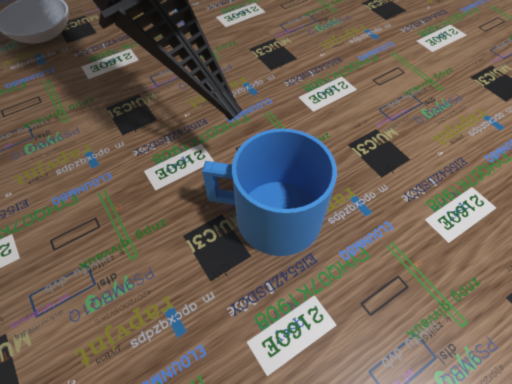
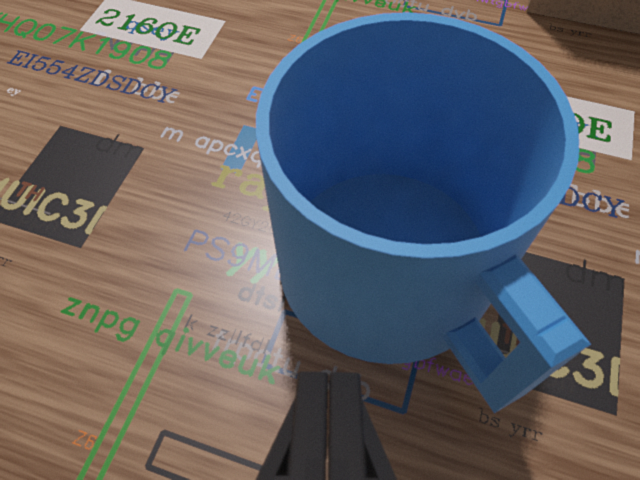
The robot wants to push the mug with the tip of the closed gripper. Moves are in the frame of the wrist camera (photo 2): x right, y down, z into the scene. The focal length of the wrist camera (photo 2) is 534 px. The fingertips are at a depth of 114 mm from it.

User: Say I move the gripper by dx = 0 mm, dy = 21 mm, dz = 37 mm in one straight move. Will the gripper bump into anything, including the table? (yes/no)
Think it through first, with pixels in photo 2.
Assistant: Path of the gripper's tip: (328, 391) to (327, 429)
Height above the table: 79 mm to 36 mm
Nothing is in the way.
Answer: no

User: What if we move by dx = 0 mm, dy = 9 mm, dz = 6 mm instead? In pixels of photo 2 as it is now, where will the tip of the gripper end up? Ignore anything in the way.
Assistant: (328, 422)

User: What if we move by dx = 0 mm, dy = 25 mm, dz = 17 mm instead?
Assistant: (327, 473)
